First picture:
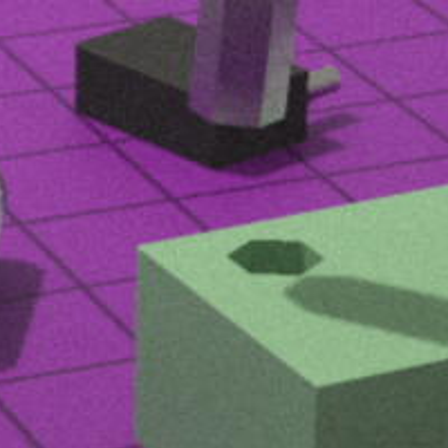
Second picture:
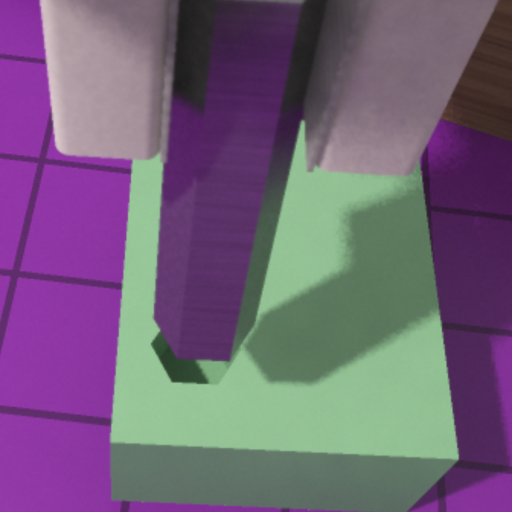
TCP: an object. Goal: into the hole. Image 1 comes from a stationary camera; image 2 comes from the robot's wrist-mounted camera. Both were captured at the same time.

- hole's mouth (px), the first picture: (275, 257)
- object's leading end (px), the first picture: (236, 112)
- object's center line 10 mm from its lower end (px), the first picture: (244, 42)
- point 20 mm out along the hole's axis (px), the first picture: (280, 124)
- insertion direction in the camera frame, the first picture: [0.00, 0.86, 0.51]
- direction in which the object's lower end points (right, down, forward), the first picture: [-0.09, 0.88, 0.46]
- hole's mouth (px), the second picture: (196, 346)
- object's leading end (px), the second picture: (204, 321)
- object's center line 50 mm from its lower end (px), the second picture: (247, 23)
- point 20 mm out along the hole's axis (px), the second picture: (206, 286)
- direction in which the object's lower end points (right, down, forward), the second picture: [-0.07, 0.62, 0.78]
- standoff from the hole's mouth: 23 mm
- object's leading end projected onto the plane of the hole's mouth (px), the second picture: (192, 387)
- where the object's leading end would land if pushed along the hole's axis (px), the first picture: (232, 264)

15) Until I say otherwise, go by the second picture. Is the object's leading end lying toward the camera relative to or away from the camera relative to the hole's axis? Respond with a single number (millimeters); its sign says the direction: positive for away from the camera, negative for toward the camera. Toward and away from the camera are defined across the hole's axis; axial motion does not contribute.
-7

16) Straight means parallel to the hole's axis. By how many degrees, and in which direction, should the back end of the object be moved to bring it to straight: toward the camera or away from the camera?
6°, toward the camera

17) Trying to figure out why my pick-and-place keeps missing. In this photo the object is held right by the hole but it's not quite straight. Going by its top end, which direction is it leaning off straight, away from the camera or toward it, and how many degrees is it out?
Away from the camera, 6°

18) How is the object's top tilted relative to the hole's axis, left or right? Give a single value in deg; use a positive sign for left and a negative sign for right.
1

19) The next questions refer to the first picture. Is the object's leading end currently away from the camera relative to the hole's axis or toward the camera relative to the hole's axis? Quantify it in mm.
toward, 3 mm

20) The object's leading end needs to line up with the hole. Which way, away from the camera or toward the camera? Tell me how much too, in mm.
away, 3 mm
